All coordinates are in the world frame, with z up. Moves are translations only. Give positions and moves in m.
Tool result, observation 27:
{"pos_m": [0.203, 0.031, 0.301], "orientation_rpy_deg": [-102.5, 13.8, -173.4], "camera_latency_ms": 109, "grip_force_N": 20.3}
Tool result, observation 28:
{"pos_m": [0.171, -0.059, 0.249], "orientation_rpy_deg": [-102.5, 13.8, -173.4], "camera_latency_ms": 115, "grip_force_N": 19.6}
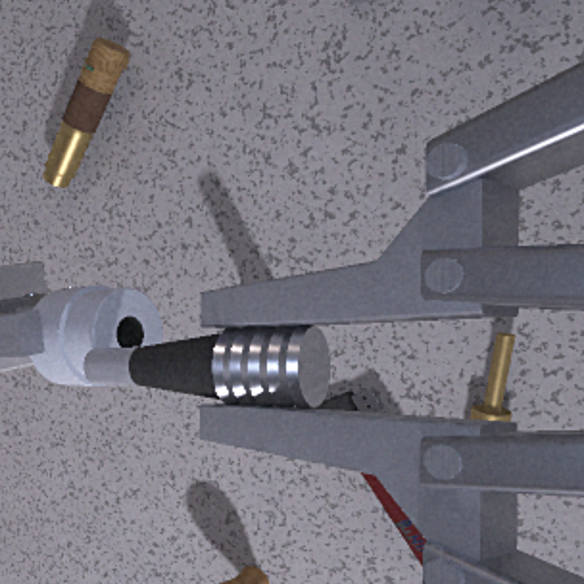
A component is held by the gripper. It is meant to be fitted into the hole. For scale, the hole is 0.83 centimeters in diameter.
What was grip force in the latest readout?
19.6 N

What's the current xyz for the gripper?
[0.171, -0.059, 0.249]

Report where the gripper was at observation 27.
[0.203, 0.031, 0.301]
